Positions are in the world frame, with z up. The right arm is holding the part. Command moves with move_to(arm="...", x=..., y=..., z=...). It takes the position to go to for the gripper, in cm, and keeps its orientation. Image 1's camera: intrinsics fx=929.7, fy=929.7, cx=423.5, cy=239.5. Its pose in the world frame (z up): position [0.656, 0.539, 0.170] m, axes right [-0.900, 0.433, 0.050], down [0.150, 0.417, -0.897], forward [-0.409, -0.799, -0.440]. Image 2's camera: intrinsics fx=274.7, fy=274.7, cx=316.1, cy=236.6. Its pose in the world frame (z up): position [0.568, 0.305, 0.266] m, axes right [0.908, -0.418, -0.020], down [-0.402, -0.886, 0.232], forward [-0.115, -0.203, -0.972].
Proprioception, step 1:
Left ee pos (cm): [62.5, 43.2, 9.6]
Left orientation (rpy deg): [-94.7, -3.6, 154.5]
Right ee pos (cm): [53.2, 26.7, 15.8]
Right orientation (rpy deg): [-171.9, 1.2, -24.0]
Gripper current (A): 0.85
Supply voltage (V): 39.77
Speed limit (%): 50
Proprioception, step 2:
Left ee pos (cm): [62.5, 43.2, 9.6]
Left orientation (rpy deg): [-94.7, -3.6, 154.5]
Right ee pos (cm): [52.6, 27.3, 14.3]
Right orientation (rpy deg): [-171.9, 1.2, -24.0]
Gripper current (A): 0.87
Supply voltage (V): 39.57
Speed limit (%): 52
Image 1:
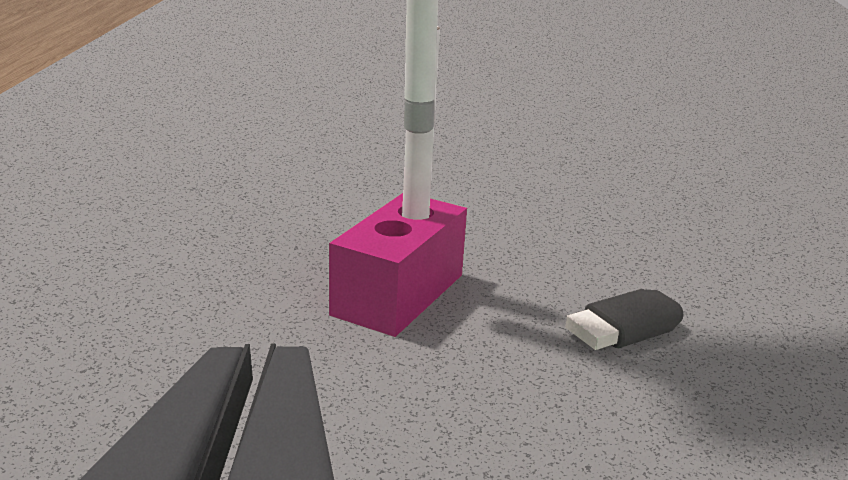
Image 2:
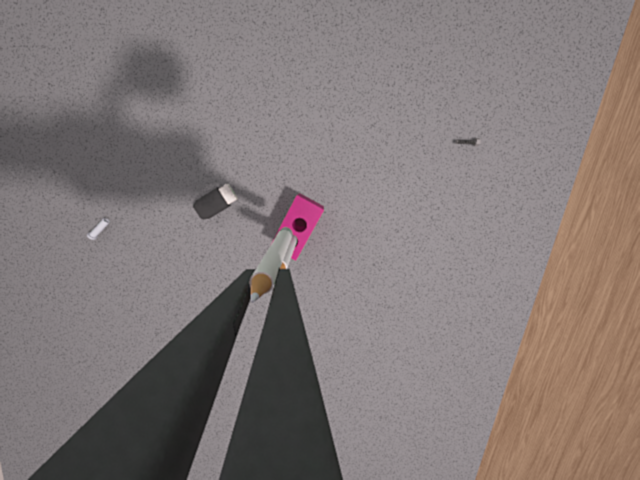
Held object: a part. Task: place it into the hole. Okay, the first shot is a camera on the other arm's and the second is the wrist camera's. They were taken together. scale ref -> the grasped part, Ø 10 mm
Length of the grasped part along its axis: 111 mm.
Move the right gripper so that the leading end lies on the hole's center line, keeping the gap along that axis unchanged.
move_to(arm="right", x=53.2, y=26.9, z=14.3)
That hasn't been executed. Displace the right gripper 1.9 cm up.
move_to(arm="right", x=52.6, y=27.3, z=16.2)
